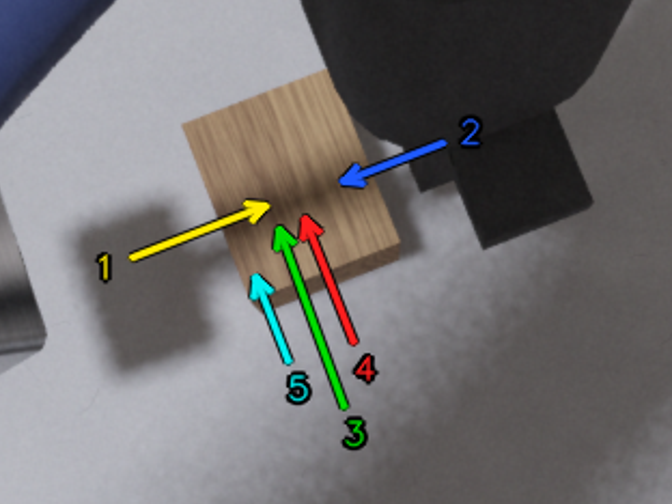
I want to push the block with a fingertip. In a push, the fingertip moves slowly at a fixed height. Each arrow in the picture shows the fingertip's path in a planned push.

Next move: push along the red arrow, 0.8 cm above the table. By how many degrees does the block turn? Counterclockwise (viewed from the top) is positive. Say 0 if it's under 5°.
0

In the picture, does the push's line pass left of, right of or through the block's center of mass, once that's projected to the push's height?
Through it

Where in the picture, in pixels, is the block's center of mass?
(294, 195)

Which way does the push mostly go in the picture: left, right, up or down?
up
